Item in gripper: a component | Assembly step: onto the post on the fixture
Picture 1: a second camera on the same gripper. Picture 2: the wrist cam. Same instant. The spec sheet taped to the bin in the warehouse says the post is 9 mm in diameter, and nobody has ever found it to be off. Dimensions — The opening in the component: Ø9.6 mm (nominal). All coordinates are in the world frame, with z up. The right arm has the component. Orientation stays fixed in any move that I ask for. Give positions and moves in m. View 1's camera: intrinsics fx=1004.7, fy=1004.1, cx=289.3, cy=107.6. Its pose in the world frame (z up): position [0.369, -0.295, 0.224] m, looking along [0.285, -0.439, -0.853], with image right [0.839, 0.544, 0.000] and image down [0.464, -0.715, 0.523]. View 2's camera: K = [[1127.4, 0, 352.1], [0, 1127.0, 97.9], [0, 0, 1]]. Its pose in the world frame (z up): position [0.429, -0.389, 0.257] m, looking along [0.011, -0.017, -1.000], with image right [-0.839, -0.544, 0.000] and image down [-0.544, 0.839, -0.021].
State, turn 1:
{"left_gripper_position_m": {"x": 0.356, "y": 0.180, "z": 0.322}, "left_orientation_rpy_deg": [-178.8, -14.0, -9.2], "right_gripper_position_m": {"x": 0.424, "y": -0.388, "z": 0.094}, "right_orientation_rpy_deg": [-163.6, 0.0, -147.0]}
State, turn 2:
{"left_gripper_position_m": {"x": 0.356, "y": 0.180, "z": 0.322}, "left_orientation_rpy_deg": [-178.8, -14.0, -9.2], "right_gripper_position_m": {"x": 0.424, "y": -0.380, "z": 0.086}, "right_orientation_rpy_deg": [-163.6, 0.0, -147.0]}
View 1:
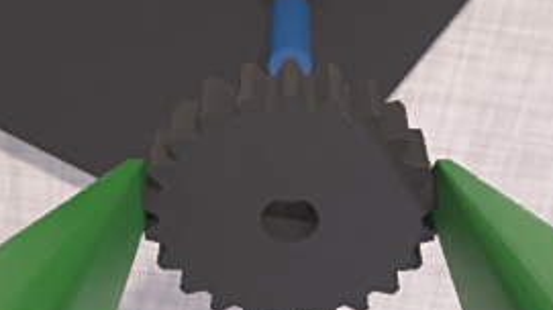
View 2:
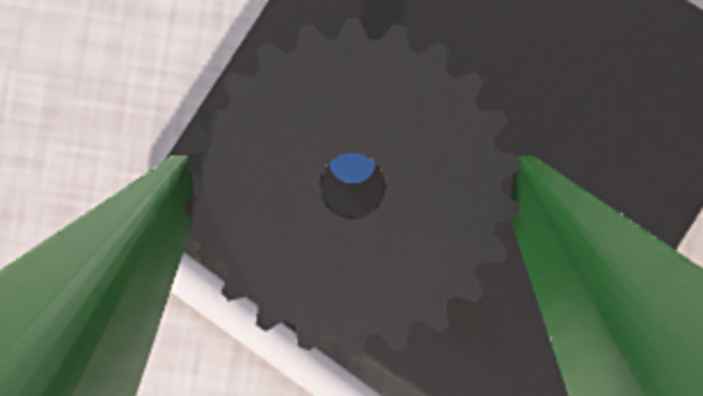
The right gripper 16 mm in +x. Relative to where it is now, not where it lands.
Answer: {"x": 0.016, "y": 0.000, "z": 0.000}
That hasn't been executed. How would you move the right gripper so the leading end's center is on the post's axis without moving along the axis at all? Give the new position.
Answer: {"x": 0.425, "y": -0.382, "z": 0.086}
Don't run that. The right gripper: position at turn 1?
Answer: {"x": 0.424, "y": -0.388, "z": 0.094}
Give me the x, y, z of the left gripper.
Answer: {"x": 0.356, "y": 0.180, "z": 0.322}
